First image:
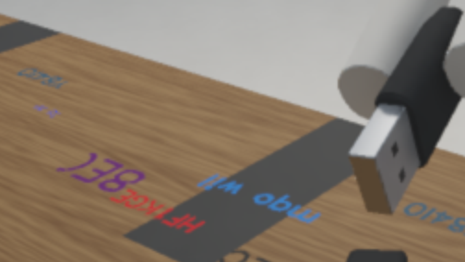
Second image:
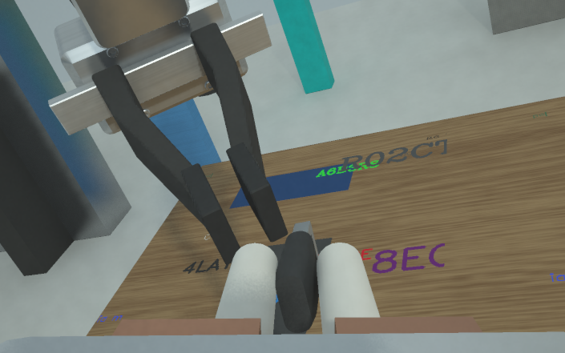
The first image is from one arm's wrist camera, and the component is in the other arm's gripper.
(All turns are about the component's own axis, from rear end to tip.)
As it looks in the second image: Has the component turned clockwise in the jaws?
No
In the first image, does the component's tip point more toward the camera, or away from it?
Toward
